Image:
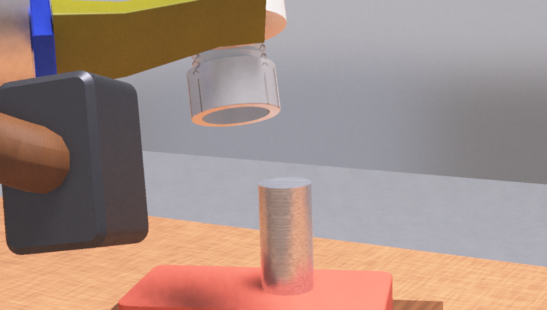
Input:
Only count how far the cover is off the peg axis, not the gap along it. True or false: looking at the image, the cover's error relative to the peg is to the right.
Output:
False
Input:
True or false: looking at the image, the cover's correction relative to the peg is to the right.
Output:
True
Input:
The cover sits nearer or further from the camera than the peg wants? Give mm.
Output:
Nearer, 51 mm.
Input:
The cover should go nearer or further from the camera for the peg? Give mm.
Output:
Further, 51 mm.
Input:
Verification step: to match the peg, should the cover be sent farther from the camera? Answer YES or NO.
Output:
YES
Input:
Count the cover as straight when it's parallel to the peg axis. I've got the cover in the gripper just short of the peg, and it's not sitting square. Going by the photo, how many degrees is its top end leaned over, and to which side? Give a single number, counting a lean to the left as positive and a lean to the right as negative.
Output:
5°
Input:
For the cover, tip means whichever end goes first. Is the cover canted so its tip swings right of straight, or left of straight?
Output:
Right
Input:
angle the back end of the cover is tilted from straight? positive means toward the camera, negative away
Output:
-21°
